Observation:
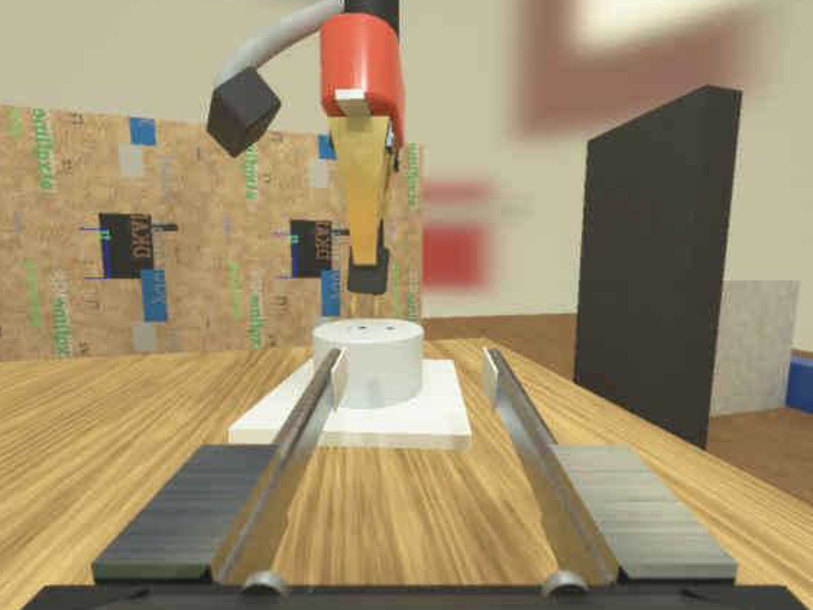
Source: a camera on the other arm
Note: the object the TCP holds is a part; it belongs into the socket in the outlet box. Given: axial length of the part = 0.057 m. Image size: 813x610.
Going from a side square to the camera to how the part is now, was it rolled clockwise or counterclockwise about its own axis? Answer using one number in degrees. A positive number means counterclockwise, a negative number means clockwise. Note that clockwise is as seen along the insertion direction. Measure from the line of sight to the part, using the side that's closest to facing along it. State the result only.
-12.8
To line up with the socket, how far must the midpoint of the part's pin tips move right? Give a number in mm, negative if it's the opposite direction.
8.3
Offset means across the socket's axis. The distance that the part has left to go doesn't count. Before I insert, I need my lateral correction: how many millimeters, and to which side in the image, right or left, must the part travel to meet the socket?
8.3 mm, right
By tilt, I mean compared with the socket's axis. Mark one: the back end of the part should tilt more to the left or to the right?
left
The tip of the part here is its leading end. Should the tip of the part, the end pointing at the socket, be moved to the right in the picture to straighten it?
Yes
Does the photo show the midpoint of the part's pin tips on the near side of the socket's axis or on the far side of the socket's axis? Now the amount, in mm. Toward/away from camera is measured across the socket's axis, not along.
Hard to tell from this view: probably between 37.0 mm to the far side and 57.0 mm to the far side. I'd look again from closer, or from another side.
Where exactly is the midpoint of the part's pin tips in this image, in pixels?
(364, 314)
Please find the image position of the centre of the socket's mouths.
(376, 328)
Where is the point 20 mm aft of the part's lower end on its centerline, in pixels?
(366, 290)
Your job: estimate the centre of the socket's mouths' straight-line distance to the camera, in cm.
22.7 cm
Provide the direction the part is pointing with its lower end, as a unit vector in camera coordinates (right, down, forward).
[-0.10, 0.99, 0.10]
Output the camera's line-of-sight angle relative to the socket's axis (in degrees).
78.2
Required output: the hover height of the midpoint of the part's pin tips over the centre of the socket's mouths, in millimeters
1.1
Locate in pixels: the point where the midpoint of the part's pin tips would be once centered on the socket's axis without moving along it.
(376, 326)
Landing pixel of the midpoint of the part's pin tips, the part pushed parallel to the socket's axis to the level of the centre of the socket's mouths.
(364, 316)
